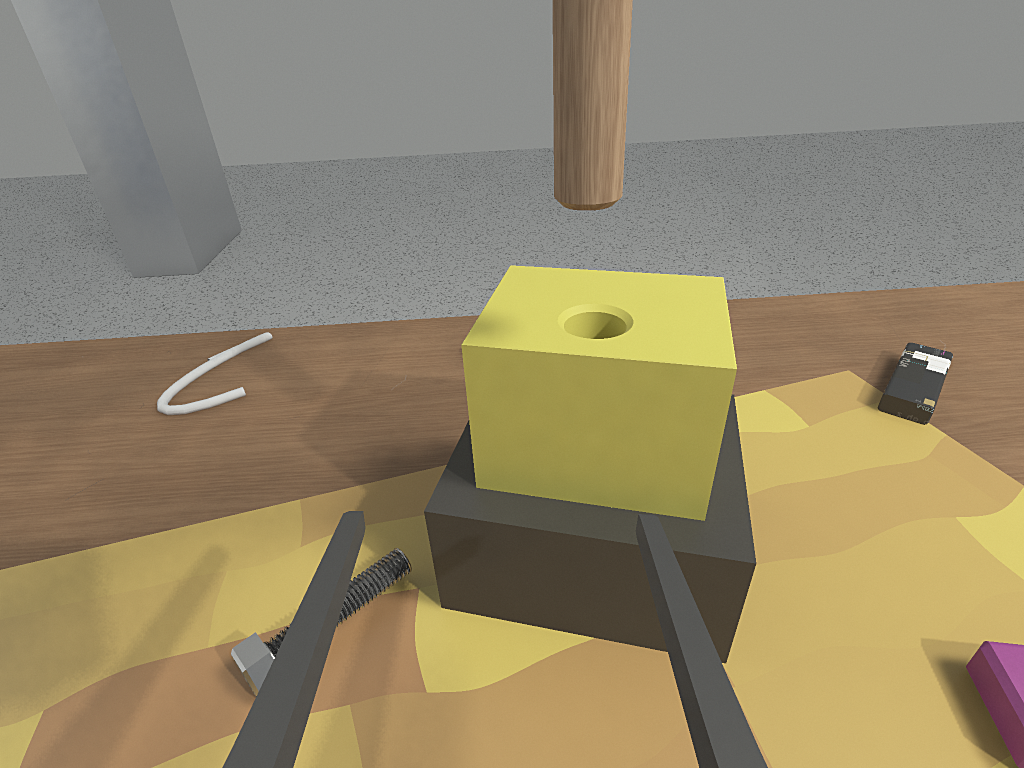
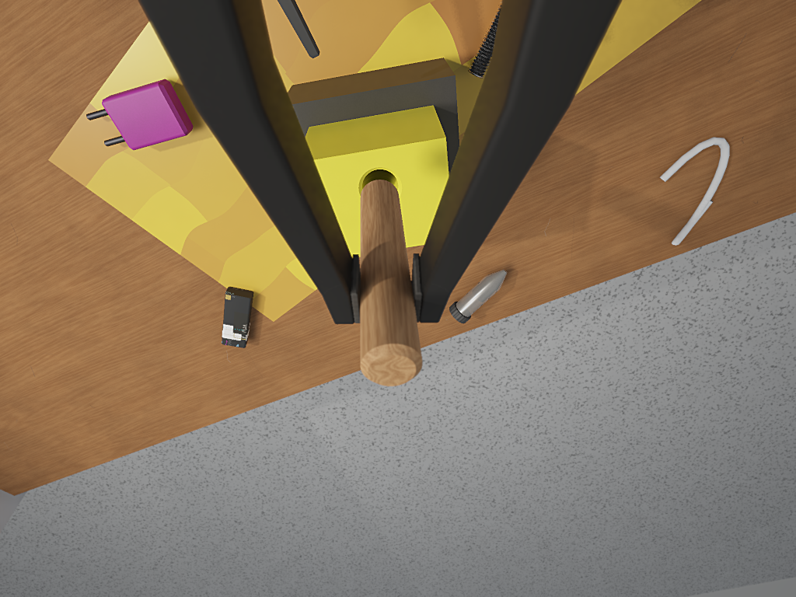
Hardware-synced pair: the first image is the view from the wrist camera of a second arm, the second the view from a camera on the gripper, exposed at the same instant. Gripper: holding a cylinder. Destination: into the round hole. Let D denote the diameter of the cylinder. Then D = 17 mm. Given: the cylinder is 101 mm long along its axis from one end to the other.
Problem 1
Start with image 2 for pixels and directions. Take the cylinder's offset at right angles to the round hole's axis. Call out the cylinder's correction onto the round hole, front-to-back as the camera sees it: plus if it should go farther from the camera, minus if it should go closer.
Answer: +15.0 mm
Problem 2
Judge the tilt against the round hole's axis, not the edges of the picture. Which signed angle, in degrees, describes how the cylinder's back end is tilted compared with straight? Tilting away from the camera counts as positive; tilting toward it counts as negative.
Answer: +1.9°
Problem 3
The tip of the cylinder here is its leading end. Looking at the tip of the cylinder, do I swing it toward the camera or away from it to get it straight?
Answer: Away
